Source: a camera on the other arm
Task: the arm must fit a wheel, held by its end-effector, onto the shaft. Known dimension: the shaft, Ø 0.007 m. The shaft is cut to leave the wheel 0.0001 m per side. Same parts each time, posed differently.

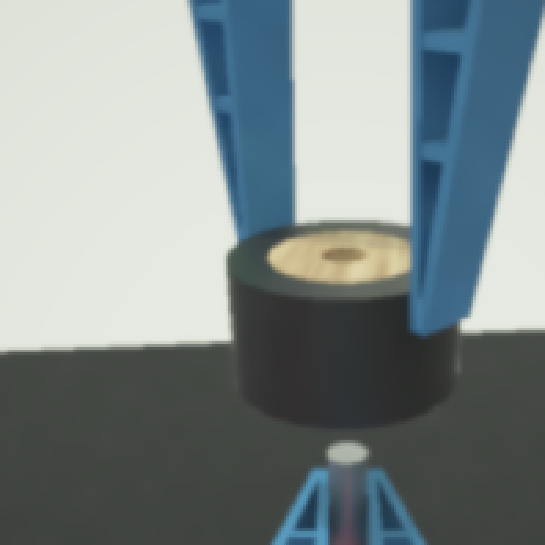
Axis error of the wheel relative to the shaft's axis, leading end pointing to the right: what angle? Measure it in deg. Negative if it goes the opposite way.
0
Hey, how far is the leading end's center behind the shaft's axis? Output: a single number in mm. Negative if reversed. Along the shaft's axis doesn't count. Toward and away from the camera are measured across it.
0
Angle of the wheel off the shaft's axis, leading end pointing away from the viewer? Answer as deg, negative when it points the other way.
0

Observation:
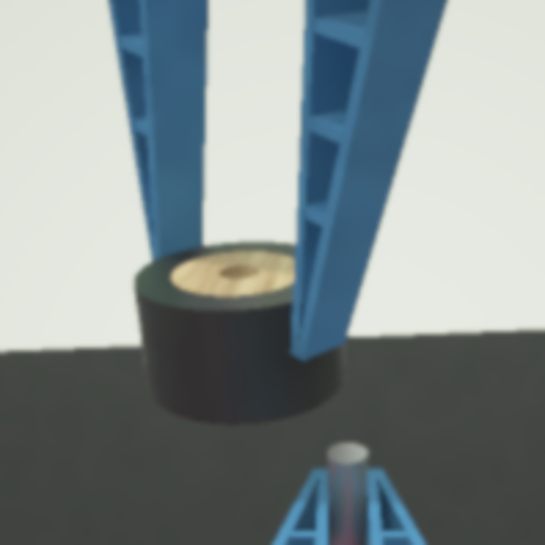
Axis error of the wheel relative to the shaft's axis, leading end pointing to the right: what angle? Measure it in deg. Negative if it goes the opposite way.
1
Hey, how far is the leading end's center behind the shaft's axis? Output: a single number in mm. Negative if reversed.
19
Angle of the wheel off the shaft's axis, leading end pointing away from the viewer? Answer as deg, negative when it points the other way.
-1

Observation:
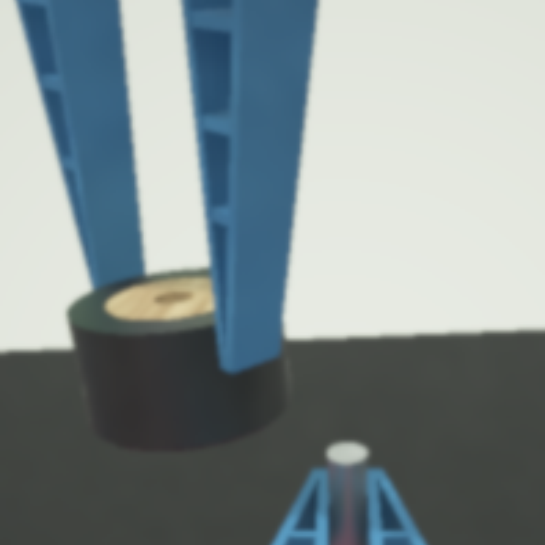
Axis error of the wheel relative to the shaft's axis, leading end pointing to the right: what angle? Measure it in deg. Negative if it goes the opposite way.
3
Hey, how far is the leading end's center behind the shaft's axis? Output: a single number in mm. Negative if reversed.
15
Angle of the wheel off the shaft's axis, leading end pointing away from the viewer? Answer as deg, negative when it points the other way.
-4

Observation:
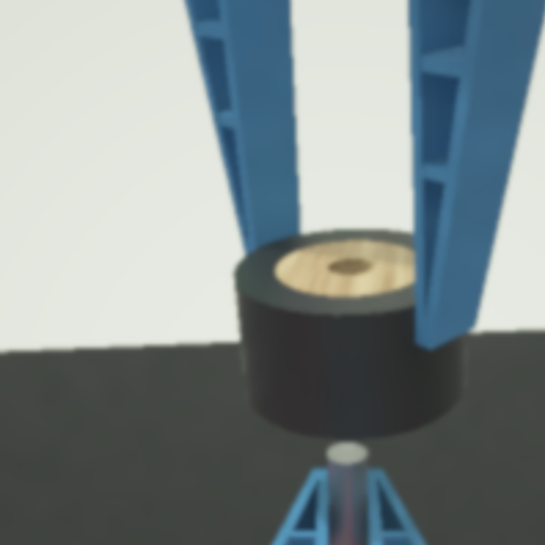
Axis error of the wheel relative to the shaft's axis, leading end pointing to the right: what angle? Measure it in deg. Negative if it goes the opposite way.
1
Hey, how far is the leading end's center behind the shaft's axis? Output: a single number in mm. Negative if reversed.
1
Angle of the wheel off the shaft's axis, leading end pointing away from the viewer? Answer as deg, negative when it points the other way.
1

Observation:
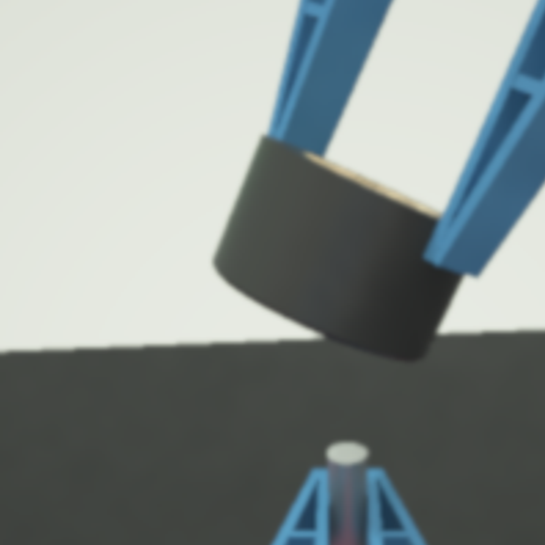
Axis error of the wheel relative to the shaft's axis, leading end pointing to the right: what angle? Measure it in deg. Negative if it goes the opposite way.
-25
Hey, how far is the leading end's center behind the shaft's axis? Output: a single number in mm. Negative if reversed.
-1
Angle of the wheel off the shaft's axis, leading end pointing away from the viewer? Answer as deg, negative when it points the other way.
-11

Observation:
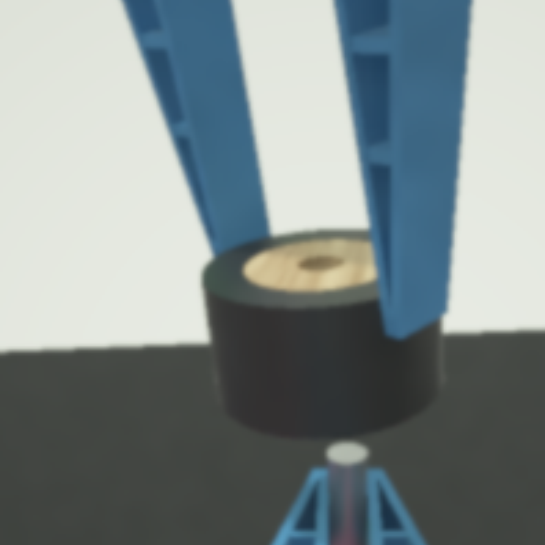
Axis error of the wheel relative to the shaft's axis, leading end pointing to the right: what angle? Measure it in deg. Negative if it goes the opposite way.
3
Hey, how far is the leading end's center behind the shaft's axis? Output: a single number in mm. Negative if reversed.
-2
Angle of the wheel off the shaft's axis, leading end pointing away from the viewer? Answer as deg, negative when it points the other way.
-1

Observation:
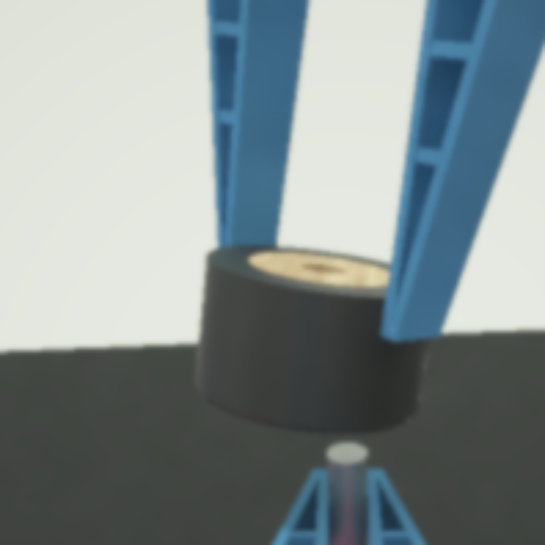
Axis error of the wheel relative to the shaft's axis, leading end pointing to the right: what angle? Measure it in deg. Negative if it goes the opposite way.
-9
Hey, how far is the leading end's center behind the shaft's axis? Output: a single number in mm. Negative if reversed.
-2
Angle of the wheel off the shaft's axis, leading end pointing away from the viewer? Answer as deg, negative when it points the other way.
-10

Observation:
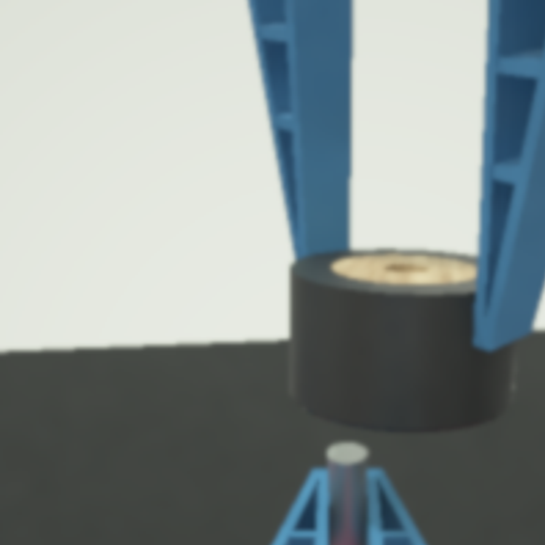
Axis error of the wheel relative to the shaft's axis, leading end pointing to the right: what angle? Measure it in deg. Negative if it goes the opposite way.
-2
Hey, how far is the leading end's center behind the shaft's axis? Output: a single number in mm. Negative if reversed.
-1
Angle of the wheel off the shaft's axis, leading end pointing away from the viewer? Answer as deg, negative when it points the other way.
-9
